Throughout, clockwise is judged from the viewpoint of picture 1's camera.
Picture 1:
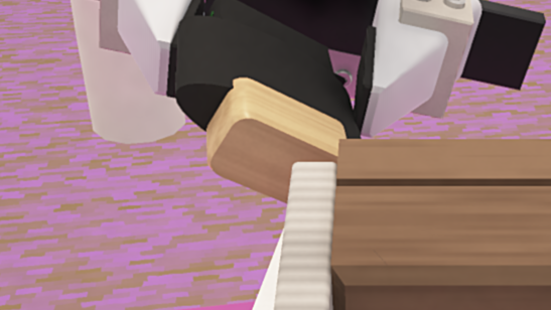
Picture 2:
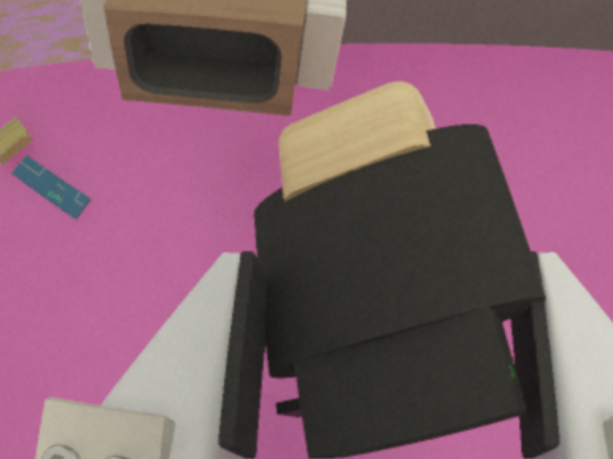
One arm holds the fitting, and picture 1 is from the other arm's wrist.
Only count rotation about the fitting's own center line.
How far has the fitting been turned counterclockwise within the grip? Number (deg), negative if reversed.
-21

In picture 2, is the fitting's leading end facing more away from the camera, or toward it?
Away

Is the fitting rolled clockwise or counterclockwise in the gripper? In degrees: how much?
Clockwise, 21°
